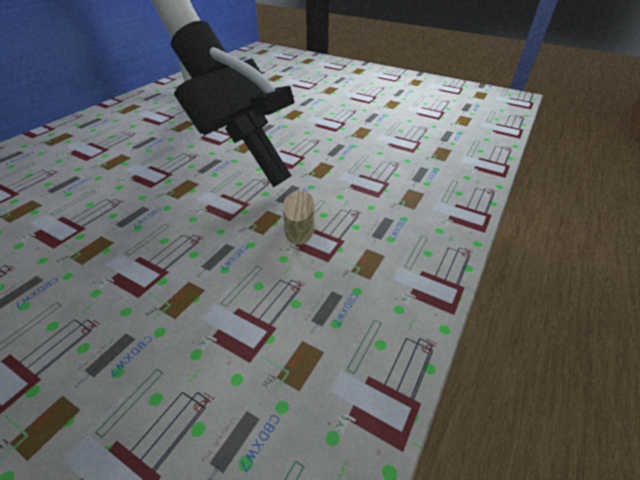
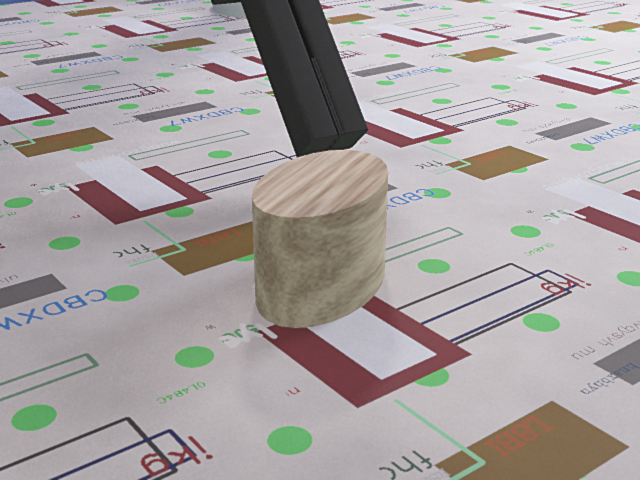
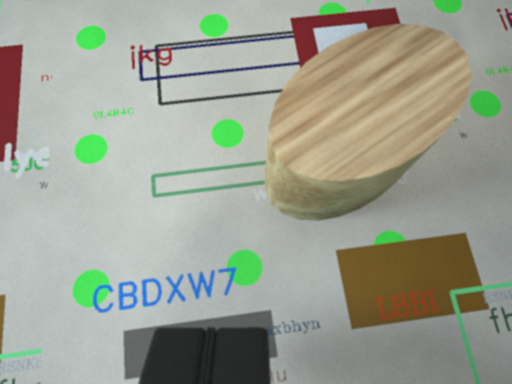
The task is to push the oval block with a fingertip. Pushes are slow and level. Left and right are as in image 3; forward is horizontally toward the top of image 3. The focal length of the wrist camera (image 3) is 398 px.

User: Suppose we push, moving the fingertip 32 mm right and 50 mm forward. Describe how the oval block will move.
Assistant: It slides along with almost no turn.

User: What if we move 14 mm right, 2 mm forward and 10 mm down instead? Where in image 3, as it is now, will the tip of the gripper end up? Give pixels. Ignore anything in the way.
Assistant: (262, 347)

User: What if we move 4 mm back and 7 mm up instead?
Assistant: (209, 376)

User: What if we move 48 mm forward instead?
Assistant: (218, 187)

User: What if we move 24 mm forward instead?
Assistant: (215, 266)
